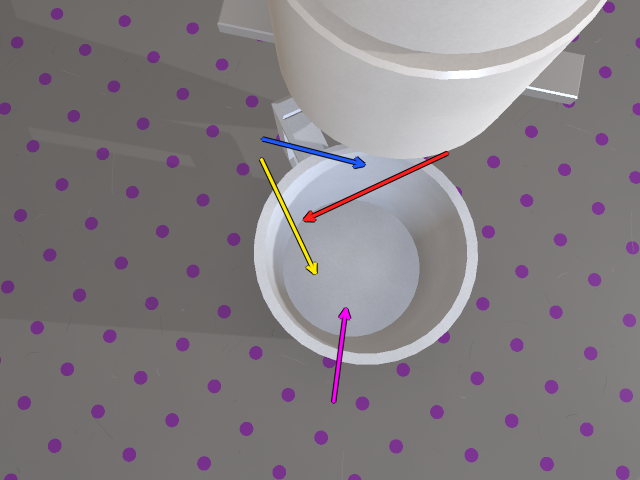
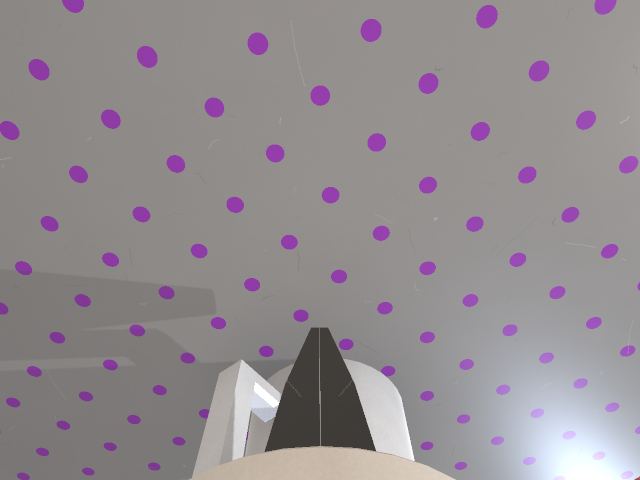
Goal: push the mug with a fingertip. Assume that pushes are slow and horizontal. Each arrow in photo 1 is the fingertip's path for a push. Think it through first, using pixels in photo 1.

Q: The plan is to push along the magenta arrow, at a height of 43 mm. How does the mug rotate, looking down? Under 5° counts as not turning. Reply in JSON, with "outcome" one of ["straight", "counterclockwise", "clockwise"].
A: Center of mass: [349, 248]
Path: [333, 401] to [345, 309]
Looking along the push, its line passes 2 mm right of the center of mass.
That leaves almost no lever to turn it.
Answer: {"outcome": "straight"}
